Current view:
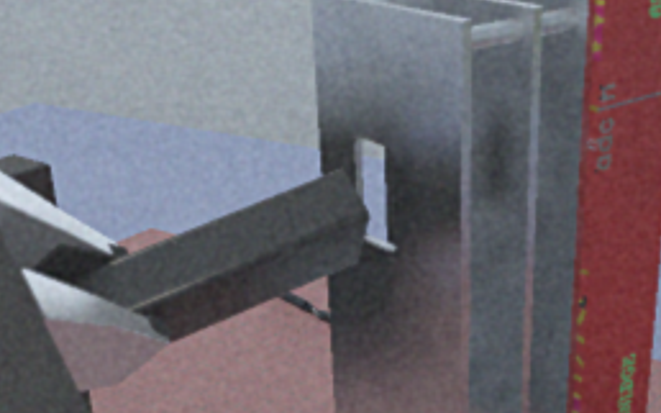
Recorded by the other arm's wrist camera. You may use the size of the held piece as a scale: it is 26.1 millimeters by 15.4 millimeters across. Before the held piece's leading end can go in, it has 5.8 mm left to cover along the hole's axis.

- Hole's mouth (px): (373, 194)
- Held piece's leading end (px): (349, 217)
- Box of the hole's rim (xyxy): [352, 136, 394, 252]
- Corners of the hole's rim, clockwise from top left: (352, 136), (391, 150), (394, 252), (357, 236)
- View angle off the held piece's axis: 70 deg
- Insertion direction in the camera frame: [0.78, -0.32, 0.54]
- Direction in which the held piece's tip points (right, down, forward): [0.86, -0.41, 0.31]
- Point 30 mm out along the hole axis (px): (274, 223)
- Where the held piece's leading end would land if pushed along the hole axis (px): (366, 211)
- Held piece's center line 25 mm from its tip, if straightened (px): (266, 241)
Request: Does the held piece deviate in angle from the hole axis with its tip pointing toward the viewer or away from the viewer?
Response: Toward
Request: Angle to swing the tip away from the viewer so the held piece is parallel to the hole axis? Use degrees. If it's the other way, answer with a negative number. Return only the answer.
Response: 13
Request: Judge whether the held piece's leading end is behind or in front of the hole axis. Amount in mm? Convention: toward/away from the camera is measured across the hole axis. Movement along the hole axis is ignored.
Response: Behind, 5.0 mm
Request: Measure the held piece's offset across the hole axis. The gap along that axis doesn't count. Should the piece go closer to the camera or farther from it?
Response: Closer
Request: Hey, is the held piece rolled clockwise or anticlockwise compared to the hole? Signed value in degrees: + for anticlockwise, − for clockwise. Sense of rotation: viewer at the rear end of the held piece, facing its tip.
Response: -38
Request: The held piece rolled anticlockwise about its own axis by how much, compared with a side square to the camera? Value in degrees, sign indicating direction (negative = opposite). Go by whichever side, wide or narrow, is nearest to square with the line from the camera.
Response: 25
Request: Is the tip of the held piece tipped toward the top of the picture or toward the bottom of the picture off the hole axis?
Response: Up
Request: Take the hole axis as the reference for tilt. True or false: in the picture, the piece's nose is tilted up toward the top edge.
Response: True
